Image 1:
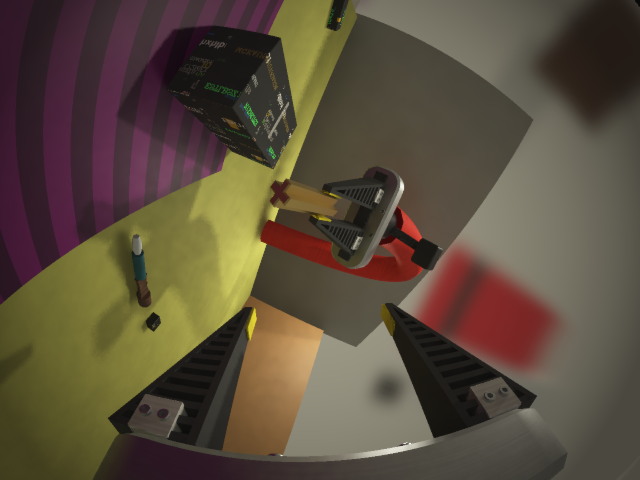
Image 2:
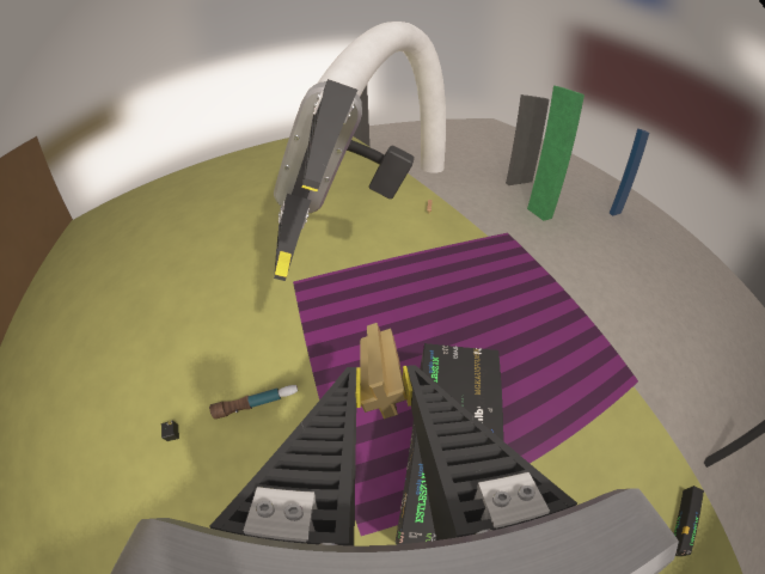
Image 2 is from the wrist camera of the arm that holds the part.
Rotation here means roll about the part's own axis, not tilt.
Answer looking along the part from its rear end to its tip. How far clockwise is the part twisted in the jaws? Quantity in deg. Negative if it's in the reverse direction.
-19
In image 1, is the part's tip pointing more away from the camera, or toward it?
Toward
